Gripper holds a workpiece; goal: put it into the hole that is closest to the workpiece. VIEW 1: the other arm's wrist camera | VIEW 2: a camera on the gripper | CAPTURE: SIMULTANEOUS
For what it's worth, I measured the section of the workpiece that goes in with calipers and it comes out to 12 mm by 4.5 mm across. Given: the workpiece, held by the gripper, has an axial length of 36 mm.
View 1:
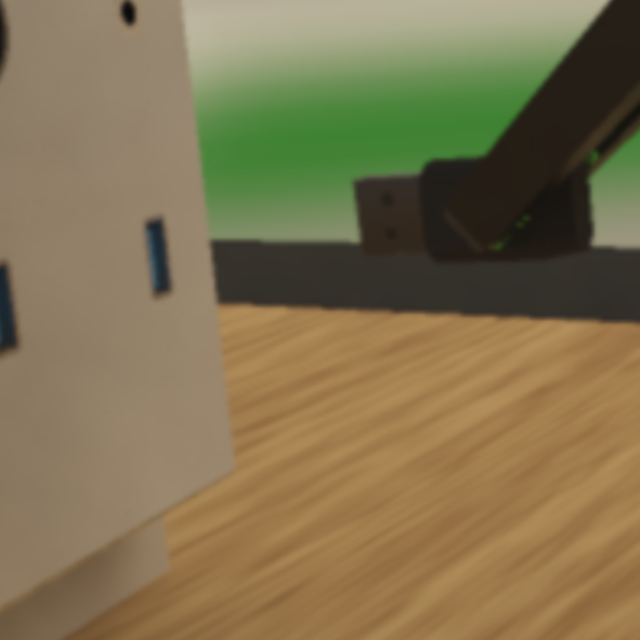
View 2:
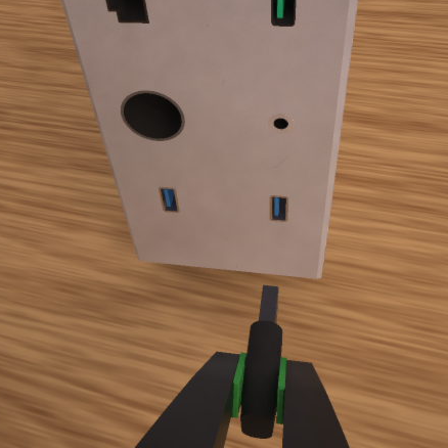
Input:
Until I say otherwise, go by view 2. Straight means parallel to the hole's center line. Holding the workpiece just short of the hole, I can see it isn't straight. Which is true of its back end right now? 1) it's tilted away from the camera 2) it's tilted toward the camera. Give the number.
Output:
2

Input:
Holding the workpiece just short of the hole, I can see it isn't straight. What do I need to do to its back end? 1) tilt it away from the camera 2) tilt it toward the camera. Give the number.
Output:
1

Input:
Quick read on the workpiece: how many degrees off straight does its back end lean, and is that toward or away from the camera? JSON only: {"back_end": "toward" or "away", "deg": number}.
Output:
{"back_end": "toward", "deg": 2}

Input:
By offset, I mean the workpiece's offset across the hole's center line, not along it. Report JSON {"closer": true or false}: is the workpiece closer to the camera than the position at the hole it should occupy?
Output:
{"closer": true}
